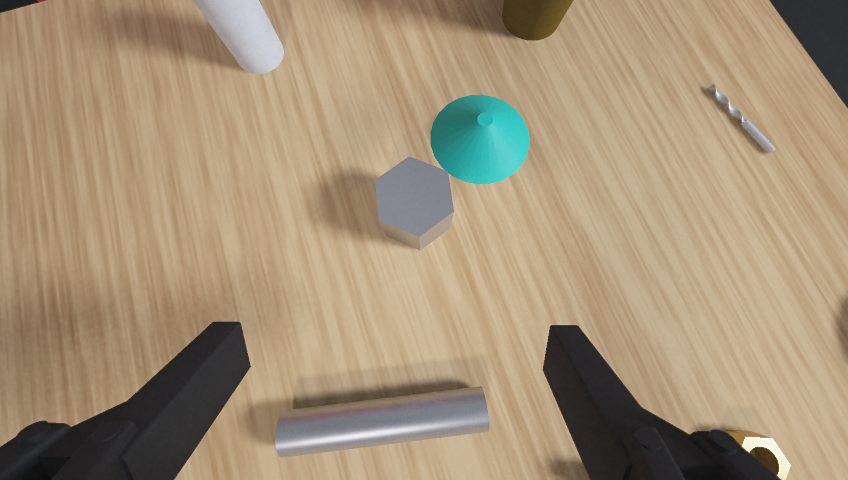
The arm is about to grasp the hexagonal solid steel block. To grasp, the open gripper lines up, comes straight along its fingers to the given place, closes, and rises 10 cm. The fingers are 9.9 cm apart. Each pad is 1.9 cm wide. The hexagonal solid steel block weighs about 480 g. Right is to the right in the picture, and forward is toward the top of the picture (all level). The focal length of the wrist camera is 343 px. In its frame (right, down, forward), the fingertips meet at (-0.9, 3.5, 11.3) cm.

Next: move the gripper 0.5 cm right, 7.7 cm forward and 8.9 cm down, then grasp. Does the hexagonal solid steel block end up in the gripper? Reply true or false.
true

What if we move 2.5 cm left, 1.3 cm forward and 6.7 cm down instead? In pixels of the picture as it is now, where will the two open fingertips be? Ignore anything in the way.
(266, 311) and (453, 313)

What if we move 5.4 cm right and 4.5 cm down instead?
(413, 338) and (630, 341)

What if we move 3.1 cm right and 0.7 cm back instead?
(338, 366) and (644, 370)

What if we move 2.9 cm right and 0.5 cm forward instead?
(333, 328) and (631, 331)

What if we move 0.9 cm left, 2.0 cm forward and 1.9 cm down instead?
(253, 290) and (503, 292)

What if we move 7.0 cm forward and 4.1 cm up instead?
(196, 75) and (578, 77)

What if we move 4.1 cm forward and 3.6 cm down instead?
(296, 246) and (512, 248)

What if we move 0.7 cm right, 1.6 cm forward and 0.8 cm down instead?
(282, 299) and (555, 302)
